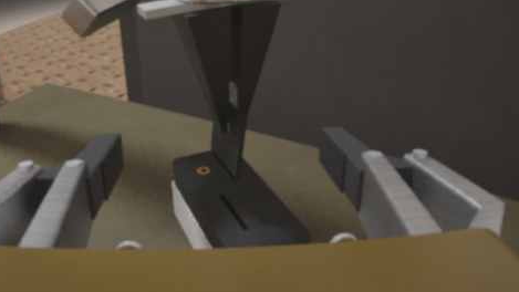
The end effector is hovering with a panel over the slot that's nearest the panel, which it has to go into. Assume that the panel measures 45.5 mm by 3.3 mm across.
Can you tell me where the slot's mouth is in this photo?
(233, 211)

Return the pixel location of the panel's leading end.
(224, 162)

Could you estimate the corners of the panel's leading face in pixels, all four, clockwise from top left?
(210, 147), (214, 147), (239, 178), (235, 178)

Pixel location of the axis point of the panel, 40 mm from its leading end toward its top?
(229, 113)

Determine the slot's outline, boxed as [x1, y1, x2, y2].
[218, 193, 249, 230]

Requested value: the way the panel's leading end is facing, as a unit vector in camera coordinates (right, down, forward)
[-0.07, 0.87, 0.48]

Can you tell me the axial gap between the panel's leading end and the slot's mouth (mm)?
35 mm

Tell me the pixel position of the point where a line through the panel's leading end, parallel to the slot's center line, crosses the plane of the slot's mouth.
(224, 199)

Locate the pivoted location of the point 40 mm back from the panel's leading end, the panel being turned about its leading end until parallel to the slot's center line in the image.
(223, 114)

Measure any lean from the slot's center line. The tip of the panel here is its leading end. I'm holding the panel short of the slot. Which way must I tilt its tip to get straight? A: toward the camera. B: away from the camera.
B

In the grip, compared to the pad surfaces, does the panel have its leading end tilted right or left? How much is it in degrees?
Left, 9°

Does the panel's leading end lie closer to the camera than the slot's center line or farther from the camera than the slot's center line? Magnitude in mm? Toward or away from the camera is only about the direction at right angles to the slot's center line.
Farther, 15 mm

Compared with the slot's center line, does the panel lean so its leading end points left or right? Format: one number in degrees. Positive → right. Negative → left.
-6

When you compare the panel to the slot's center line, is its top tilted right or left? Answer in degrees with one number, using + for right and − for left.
+6
